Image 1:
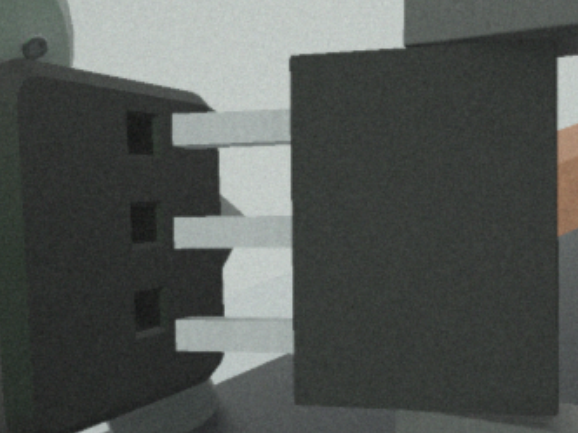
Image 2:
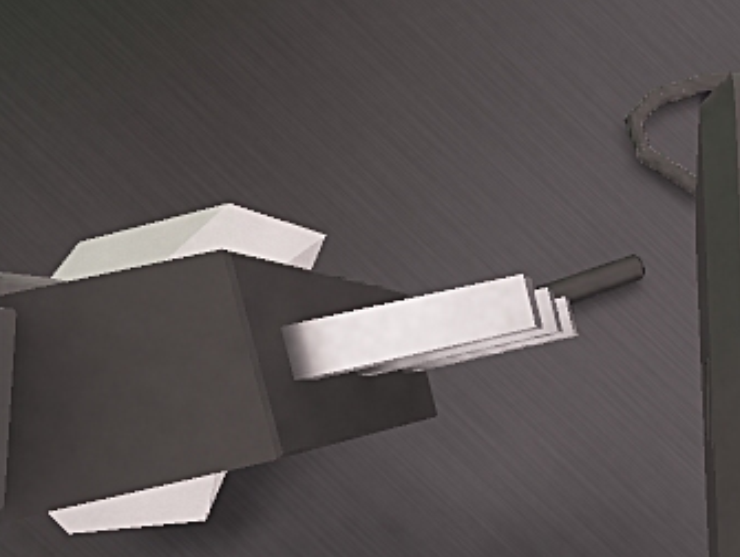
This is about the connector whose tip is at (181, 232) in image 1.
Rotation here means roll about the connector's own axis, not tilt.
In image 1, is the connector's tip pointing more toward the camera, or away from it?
Away
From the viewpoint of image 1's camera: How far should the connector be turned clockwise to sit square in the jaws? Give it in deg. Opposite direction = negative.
0
